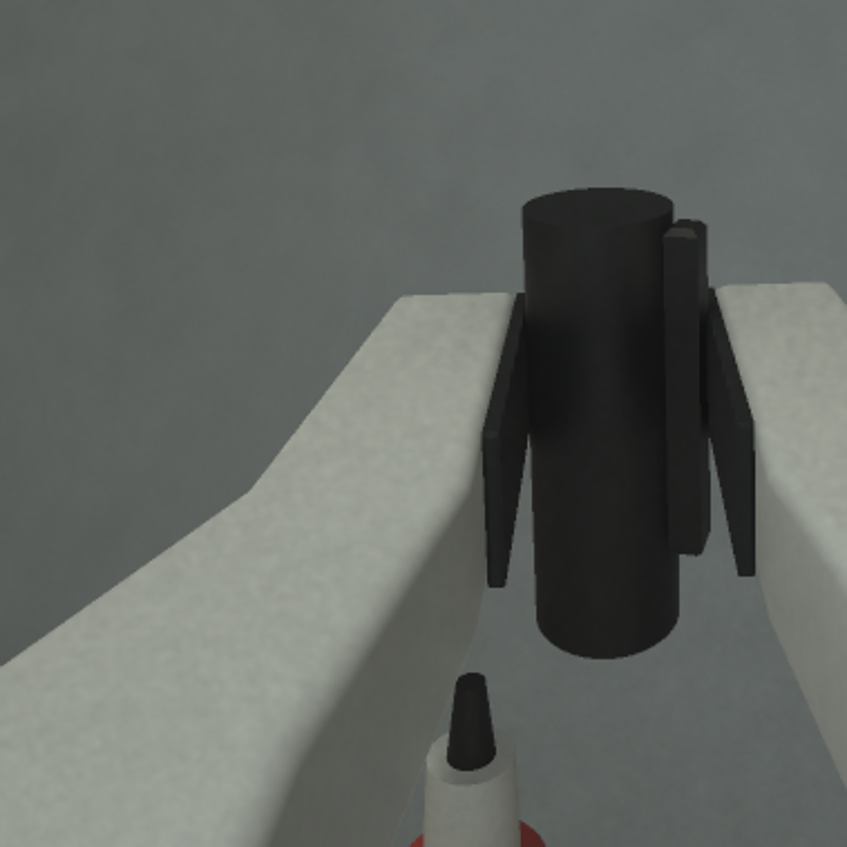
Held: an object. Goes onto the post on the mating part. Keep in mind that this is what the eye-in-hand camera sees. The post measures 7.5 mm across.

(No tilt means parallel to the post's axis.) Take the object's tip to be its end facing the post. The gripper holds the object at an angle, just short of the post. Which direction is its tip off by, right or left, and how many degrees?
Right, 2 degrees

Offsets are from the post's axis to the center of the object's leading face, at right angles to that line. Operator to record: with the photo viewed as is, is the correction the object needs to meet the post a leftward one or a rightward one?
Leftward

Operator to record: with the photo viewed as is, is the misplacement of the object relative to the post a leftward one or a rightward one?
Rightward

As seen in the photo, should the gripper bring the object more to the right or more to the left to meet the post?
It should bring it more to the left.

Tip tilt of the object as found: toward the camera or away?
As found, the tip is tilted 5° away from the camera.

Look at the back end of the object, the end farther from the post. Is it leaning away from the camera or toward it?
Toward it

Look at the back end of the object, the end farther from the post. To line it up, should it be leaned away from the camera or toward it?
Away
